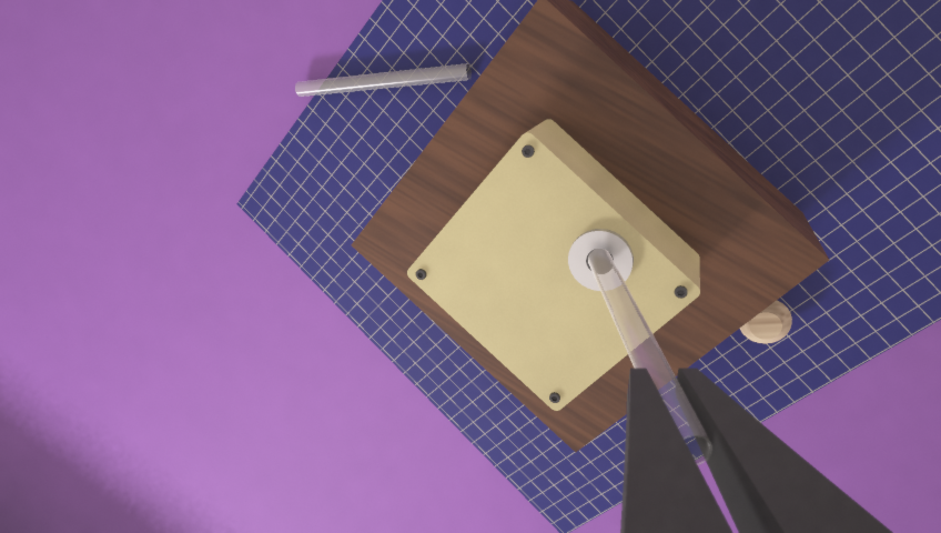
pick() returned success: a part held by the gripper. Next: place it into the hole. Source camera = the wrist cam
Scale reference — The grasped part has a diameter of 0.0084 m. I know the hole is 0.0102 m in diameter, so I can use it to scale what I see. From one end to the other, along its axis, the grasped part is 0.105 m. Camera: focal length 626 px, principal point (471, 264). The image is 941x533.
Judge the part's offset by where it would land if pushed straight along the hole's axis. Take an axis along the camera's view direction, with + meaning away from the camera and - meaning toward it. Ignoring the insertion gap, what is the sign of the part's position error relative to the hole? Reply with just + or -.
-
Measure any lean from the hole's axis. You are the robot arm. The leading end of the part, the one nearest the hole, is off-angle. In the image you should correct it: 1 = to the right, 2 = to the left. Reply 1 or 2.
1
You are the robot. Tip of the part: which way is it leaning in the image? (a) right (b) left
b
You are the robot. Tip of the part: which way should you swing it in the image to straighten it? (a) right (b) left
a
